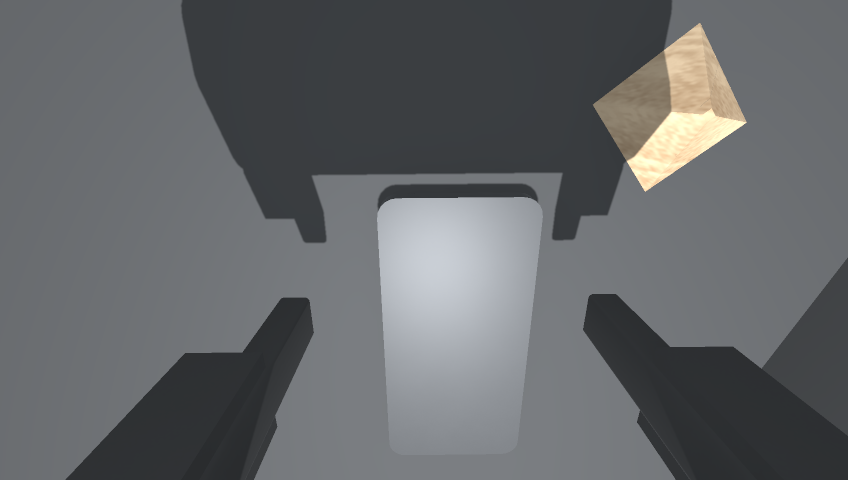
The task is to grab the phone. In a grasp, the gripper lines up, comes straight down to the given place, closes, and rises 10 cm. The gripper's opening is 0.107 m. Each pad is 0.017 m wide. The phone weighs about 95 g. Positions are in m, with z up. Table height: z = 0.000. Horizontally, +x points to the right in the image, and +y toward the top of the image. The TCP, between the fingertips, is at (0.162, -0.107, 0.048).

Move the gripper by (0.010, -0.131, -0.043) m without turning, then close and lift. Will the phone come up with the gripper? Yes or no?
No

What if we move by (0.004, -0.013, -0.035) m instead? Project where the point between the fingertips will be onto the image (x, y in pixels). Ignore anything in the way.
(451, 298)

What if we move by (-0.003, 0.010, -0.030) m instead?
(438, 258)

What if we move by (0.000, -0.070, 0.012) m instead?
(446, 469)

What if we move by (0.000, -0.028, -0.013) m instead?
(446, 351)
